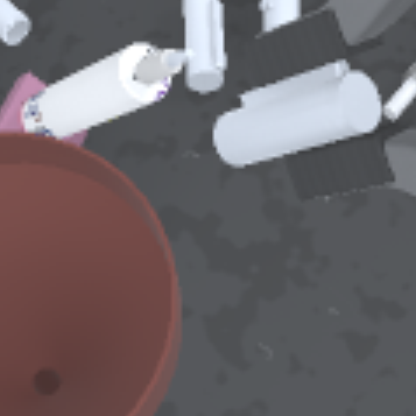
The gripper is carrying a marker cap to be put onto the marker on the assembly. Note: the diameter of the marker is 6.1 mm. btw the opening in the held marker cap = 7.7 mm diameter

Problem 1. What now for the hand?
Tilt the marker cap's tail end 3° toward the camera, pivoting on its leading end. Move the marker cap 18.5 mm up in the image and 10.6 mm away from the camera. Then slide it straight on.
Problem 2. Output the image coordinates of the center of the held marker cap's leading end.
(233, 139)
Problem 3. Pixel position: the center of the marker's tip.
(189, 53)
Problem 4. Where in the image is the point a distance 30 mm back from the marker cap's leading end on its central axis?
(354, 103)
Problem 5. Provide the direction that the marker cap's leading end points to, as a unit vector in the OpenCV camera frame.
[-0.65, 0.19, 0.74]
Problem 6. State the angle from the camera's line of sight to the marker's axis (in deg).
39°
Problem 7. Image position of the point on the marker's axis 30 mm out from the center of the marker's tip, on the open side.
(286, 11)
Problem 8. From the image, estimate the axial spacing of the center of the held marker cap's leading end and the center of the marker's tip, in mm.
16.6 mm
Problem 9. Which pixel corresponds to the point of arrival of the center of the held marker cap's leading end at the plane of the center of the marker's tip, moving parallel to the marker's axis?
(182, 154)
